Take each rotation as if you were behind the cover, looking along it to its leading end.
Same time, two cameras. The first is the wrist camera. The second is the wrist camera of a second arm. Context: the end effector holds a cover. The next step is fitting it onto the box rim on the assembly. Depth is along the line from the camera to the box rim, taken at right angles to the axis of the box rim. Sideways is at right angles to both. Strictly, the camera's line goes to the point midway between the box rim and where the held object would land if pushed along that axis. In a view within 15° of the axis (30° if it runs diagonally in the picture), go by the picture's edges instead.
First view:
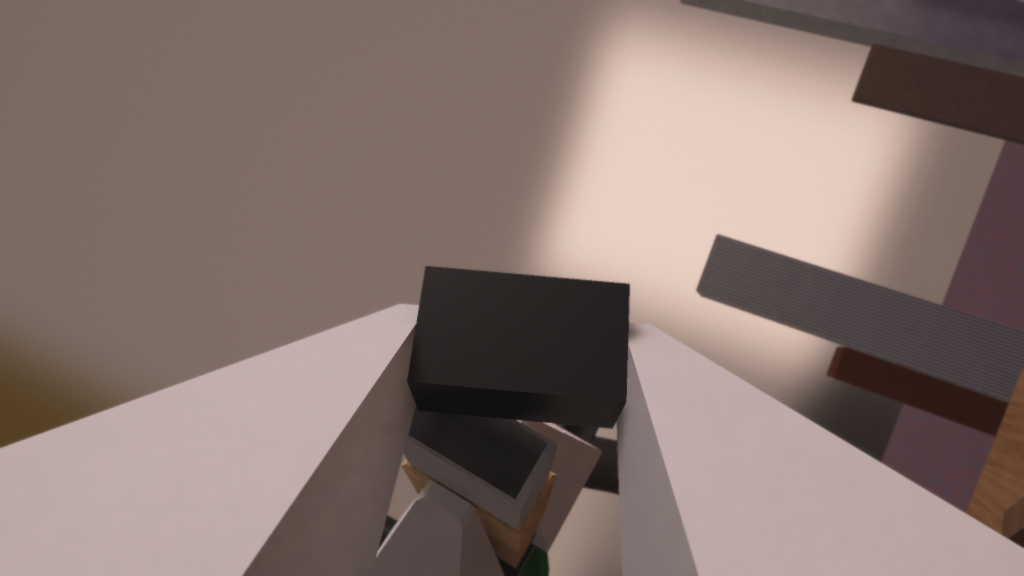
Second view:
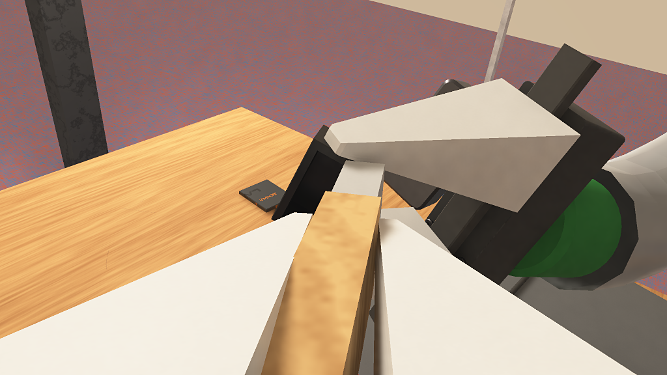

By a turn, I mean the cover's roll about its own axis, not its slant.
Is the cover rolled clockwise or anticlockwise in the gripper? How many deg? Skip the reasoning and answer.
0°
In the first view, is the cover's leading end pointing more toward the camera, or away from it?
Away
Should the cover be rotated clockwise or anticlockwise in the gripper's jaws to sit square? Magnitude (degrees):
0°
